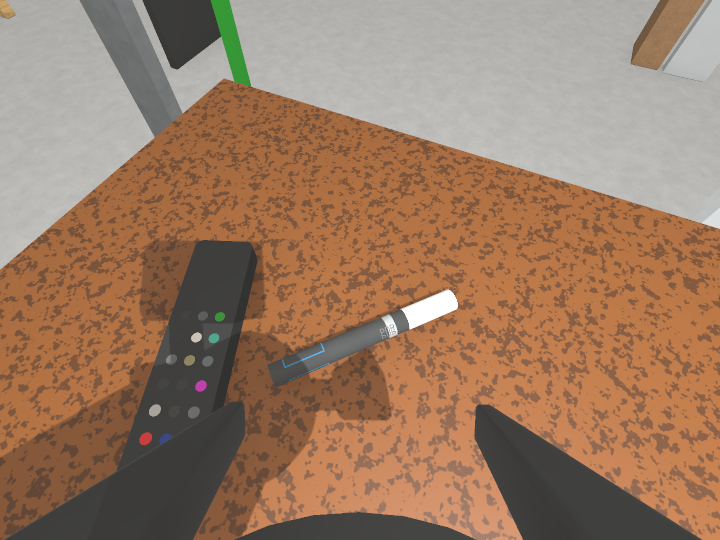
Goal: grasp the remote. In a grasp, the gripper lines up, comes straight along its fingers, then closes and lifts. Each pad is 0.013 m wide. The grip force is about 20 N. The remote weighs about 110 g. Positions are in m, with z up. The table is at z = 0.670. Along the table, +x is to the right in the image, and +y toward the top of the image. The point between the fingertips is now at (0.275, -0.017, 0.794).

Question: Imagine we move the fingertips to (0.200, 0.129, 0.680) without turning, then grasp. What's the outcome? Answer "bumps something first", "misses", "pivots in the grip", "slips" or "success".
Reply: bumps something first

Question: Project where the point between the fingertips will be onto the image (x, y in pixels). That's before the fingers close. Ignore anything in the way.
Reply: (265, 255)
